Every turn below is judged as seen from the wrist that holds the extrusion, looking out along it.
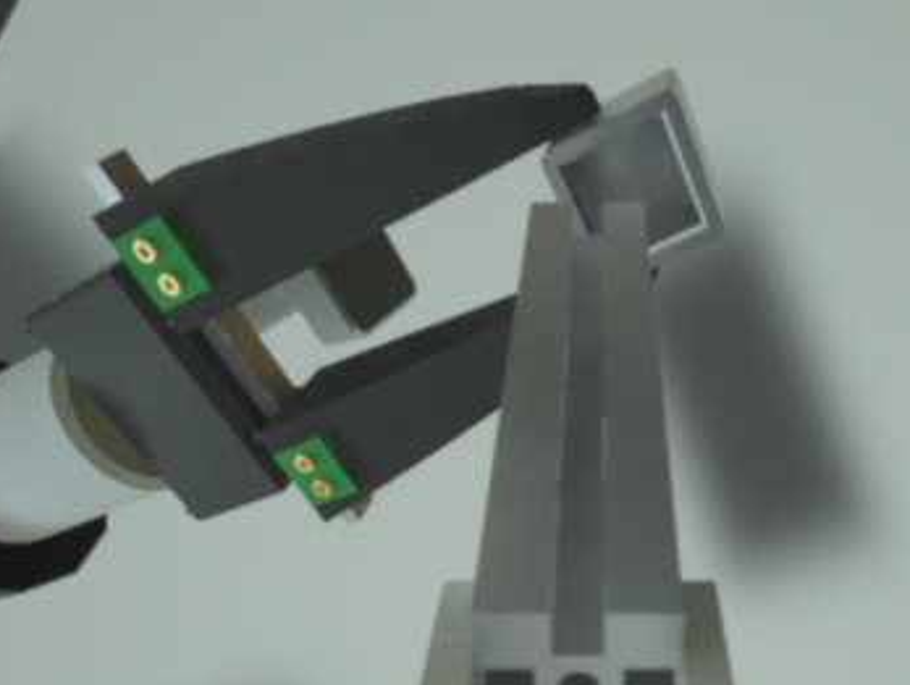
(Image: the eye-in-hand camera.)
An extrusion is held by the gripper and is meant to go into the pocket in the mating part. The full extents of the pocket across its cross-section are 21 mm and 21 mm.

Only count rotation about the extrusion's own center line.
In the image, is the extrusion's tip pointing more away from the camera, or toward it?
Away
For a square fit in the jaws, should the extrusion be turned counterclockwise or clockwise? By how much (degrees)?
0°
